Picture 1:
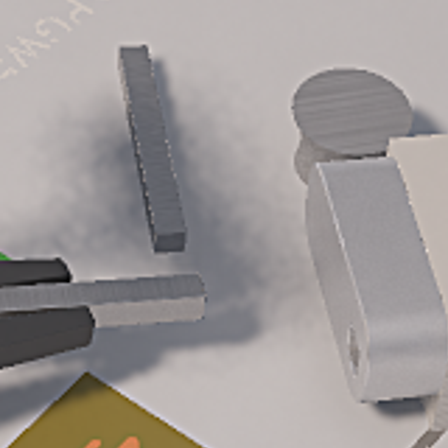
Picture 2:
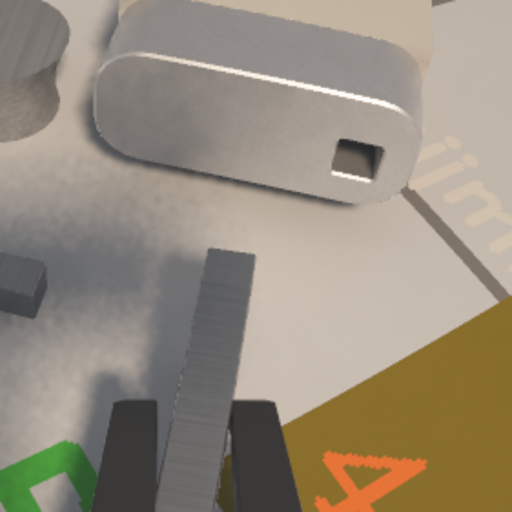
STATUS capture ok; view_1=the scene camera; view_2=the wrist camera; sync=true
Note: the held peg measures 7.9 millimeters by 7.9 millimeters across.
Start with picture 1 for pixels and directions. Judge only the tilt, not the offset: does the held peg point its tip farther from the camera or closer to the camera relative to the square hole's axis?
farther

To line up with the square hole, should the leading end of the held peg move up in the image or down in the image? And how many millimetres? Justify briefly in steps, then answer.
Tip at [201, 296], square hole at [353, 350]
Gap along the axis ≈ 32.2 mm
Pushed straight in, it lands at [335, 283]
Its miss has a component of 69.2 px up in the image
Scale that way ≈ 4.3 px/mm
Offset = 69.2 / 4.3 = 16.1 mm
=> down, 16.1 mm

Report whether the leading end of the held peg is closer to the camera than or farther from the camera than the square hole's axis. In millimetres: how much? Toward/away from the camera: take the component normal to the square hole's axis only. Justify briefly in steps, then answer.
Picture 1: tip at [201, 296], square hole at [353, 350]
Picture 2: tip at [230, 265], square hole at [357, 160]
Let g be the gap along the axis, d the offset away from picture 1's camera, and s the offset downward in picture 1
s ≈ -16.1 mm
In picture 1 it looks 33.8 mm out along the axis: 0.97 g + 0.23 d = 33.8
In picture 2 it looks -18.9 mm across the axis (right is positive): -0.75 d + 0.66 s = -18.9
Solving: g = 32.2 mm, d = 11.0 mm
=> farther, 11.0 mm
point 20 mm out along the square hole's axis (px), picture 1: [268, 359]
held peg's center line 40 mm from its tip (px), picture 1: [30, 308]
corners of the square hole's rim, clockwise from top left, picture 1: [351, 323], [359, 353], [354, 377], [346, 348]
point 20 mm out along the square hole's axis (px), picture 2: [350, 240]
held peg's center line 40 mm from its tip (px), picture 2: [189, 484]
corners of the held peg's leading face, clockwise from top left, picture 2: [208, 245], [256, 252], [252, 285], [206, 278]
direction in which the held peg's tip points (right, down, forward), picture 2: [0.18, -0.73, 0.66]
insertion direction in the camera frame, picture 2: [0.20, -0.77, 0.61]
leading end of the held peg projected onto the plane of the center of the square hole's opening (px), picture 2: [257, 133]
